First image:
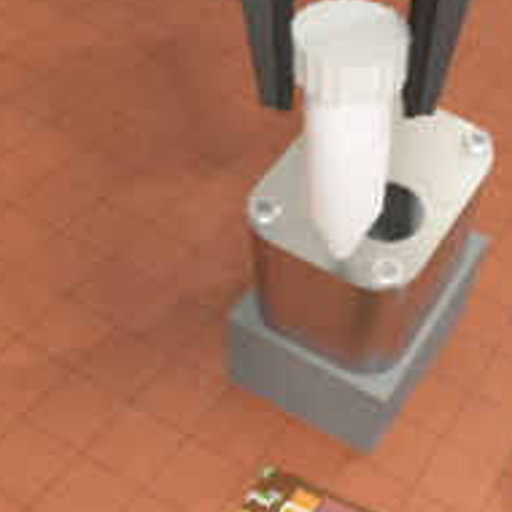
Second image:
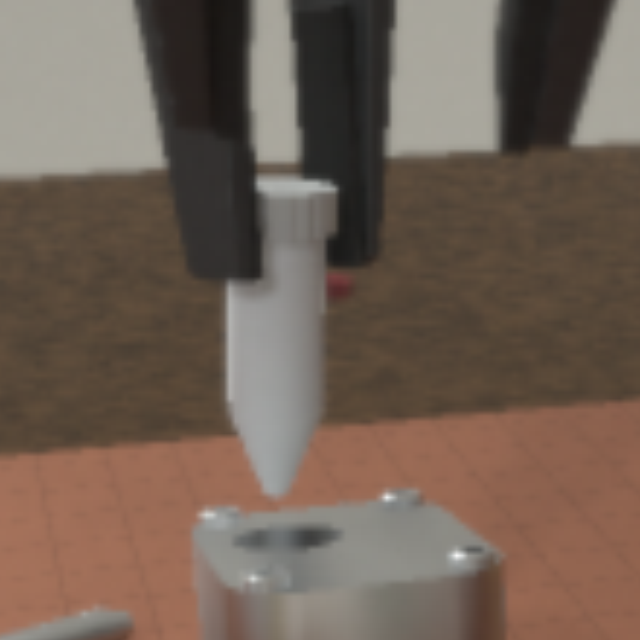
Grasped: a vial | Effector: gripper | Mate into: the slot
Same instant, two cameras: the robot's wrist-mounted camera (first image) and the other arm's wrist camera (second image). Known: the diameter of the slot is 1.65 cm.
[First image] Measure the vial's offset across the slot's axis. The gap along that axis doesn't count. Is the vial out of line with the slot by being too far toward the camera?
Yes
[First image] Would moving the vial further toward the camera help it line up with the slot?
No
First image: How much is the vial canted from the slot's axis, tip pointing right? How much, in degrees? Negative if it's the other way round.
1
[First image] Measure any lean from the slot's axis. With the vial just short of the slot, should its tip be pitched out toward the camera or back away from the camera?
Back away from the camera
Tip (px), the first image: (340, 251)
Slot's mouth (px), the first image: (386, 211)
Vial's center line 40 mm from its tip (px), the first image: (349, 70)
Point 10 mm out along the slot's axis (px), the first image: (390, 177)
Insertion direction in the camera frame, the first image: [-0.08, 0.46, 0.88]
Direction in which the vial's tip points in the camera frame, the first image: [-0.07, 0.56, 0.82]
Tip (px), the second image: (276, 493)
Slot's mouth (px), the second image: (287, 537)
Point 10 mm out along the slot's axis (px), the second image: (282, 471)
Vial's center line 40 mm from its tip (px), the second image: (275, 231)
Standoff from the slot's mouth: 4 mm
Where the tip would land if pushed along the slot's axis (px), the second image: (277, 514)
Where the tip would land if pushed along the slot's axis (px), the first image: (340, 262)
